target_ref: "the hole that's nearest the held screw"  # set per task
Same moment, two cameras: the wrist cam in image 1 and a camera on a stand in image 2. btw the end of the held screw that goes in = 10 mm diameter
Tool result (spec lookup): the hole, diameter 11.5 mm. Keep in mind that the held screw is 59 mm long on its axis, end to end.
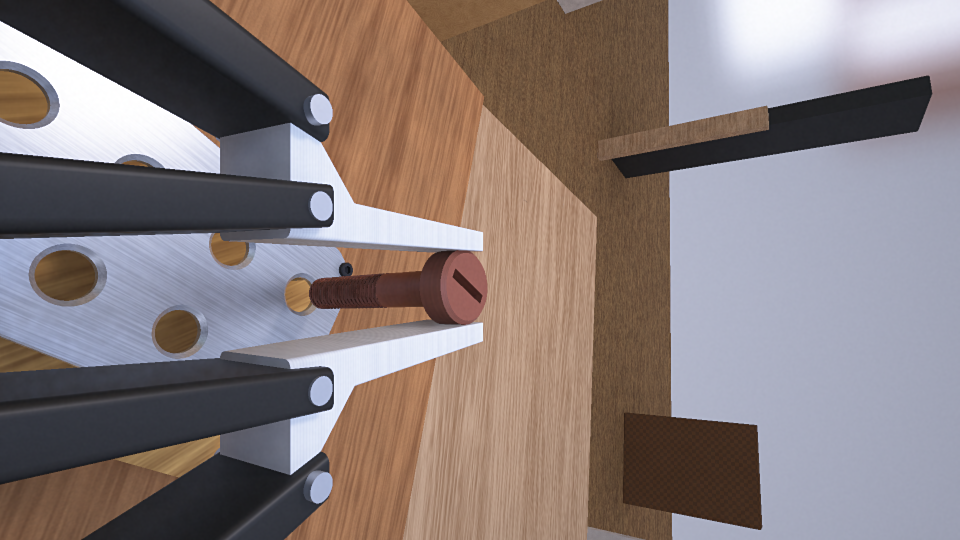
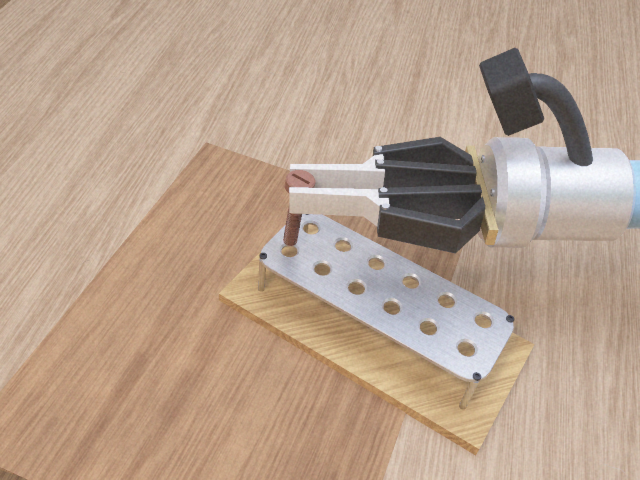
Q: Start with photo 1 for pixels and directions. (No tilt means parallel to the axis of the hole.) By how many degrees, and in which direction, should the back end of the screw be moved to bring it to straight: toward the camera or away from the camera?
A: 3°, away from the camera
